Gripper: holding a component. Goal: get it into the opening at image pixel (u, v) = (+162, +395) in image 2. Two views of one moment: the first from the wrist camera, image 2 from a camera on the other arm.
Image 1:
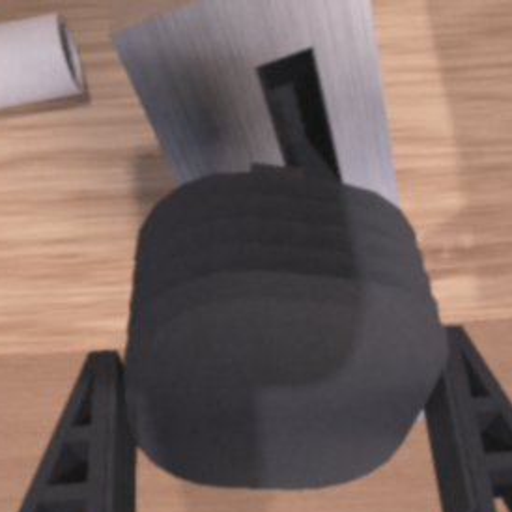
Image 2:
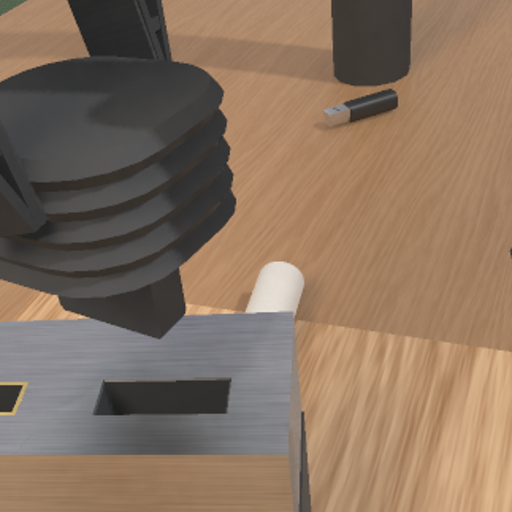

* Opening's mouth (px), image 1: (303, 132)
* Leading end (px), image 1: (265, 226)
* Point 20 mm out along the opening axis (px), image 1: (320, 202)
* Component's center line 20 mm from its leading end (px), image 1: (272, 308)
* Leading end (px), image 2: (123, 312)
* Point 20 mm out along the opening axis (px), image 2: (141, 310)
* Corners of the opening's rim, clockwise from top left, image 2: (104, 380), (229, 378), (225, 412), (94, 413)
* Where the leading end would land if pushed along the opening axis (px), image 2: (135, 359)
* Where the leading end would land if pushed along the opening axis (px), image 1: (259, 186)

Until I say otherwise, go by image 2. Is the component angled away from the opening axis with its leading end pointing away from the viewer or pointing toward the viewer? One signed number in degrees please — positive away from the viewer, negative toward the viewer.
-2.1

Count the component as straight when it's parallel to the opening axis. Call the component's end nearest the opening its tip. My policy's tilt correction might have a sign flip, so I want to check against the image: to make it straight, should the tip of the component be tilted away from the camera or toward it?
The tip should be tilted away from the camera.

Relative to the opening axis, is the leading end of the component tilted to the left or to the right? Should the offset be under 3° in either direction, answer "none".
none

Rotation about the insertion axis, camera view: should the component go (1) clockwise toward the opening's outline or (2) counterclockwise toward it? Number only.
2

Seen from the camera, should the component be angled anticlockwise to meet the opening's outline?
Yes

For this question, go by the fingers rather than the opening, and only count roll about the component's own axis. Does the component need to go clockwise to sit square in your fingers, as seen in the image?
No

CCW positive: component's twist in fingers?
-11.4°

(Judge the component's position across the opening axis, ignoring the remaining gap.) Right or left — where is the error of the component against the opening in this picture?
Left

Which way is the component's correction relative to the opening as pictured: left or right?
Right

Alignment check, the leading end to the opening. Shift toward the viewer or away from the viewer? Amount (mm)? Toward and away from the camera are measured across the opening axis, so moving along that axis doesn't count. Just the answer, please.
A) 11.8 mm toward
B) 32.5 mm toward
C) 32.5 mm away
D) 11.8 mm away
A
